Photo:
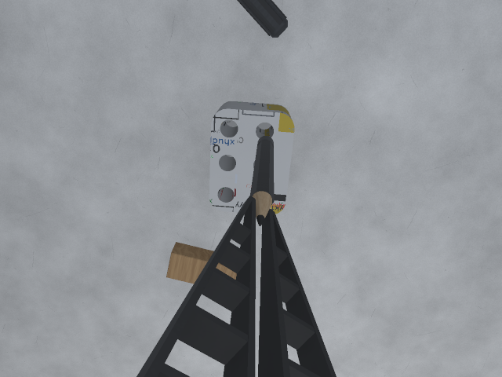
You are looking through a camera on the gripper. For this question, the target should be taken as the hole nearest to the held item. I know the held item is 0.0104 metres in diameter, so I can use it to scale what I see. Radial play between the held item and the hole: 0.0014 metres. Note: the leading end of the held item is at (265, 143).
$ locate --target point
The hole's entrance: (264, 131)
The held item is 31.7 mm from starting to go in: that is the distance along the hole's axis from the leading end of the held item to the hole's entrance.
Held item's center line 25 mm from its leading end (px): (264, 155)
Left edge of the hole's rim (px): (255, 131)
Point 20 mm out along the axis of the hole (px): (265, 137)
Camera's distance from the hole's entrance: 25.8 cm
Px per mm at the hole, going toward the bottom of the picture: 1.4
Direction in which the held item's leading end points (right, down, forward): [0.07, -0.41, 0.91]
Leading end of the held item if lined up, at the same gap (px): (265, 141)
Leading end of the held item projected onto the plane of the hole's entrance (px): (265, 132)

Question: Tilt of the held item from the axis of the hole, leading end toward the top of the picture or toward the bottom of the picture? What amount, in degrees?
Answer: 2° up

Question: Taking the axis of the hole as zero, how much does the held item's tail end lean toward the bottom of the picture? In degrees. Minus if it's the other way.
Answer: 2

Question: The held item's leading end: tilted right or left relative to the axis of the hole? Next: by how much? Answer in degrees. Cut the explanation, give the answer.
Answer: 2° right
